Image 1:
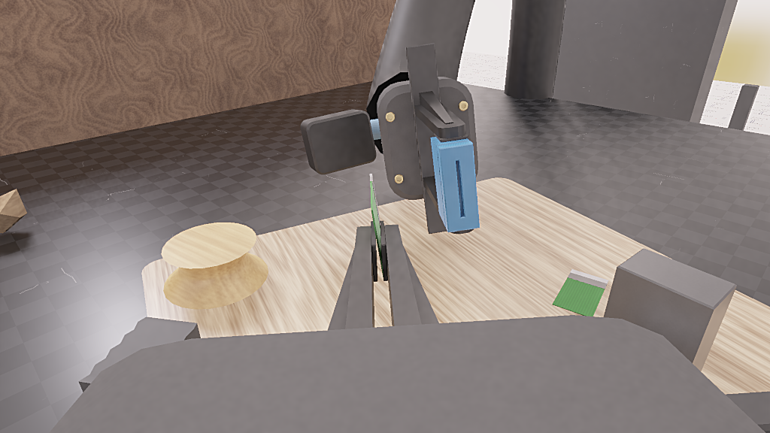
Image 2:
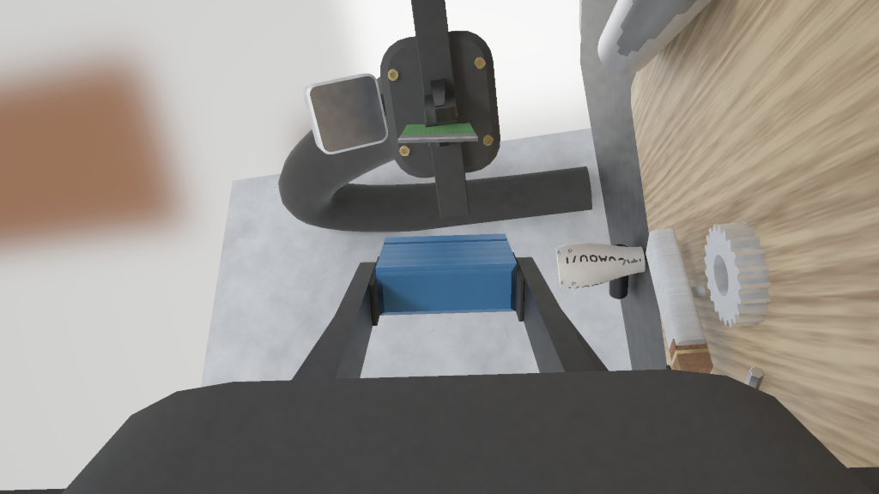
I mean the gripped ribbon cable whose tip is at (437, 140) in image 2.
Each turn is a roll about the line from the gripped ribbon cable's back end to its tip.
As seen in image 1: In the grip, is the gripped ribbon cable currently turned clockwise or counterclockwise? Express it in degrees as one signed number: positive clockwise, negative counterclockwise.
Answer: -6.1
